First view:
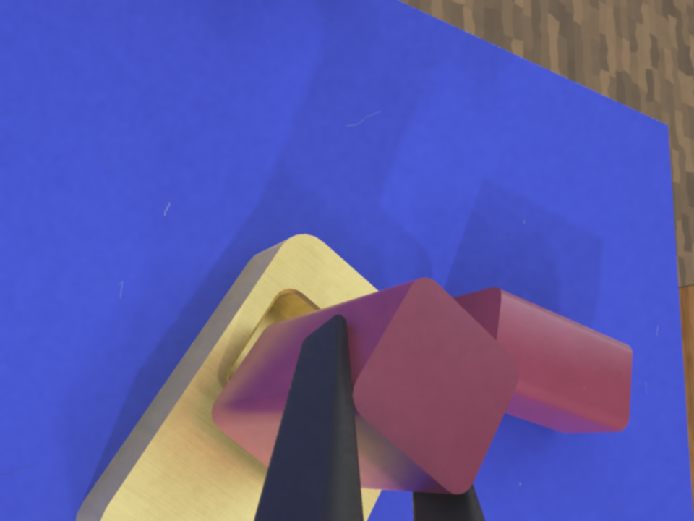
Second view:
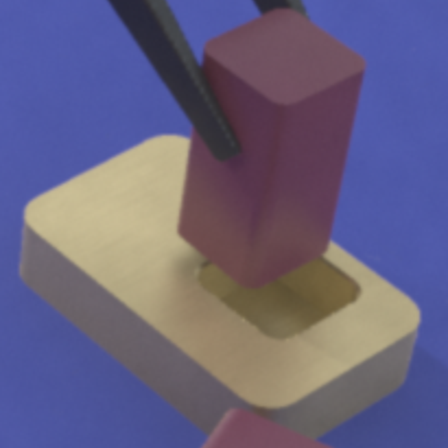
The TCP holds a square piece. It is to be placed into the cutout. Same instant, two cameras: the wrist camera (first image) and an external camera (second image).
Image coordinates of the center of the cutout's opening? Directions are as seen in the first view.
(302, 369)
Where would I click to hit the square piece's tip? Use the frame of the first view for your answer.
(285, 402)
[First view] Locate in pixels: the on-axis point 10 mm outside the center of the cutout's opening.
(320, 365)
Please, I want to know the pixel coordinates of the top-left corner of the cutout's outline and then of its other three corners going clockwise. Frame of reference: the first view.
(287, 284), (372, 356), (317, 456), (222, 384)
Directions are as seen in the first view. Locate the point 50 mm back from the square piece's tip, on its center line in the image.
(396, 388)
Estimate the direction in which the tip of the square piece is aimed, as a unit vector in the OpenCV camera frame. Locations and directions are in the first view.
[-0.54, 0.21, 0.82]
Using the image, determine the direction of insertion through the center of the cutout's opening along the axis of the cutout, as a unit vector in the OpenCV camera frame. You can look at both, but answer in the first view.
[-0.54, 0.21, 0.82]
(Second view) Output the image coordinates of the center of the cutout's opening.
(277, 282)
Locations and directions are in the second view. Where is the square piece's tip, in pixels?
(252, 238)
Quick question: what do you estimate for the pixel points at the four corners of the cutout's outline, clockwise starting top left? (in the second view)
(189, 273), (276, 225), (366, 291), (278, 343)
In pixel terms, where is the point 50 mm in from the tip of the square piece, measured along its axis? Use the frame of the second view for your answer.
(276, 100)
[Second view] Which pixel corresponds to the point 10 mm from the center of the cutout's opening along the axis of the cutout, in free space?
(282, 256)
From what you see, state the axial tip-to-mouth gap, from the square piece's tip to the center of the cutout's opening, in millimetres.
6.4 mm
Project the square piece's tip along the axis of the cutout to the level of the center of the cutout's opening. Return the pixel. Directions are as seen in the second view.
(249, 255)
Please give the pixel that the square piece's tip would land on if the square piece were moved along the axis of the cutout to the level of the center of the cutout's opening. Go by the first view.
(274, 404)
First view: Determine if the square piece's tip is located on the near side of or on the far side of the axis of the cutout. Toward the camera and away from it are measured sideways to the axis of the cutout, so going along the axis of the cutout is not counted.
Near side
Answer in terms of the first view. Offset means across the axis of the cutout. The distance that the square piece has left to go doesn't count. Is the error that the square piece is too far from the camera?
No
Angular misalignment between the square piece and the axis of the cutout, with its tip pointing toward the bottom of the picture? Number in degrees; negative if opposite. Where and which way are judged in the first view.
0
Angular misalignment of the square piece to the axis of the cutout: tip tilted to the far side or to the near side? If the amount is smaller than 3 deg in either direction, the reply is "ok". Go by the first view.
ok
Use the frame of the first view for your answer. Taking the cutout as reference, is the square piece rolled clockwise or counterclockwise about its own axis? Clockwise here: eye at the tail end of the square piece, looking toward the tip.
Clockwise
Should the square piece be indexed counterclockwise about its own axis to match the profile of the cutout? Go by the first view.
Yes
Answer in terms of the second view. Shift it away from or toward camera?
Toward
